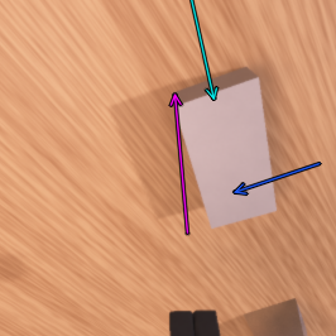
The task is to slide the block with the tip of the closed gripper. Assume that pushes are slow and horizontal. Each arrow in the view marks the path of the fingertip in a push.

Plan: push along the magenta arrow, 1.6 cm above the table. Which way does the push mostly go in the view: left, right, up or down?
up

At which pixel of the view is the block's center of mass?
(227, 155)

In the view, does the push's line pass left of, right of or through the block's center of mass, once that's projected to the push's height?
Left of it

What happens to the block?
It slides, and turns clockwise by about 10° (seen from above).
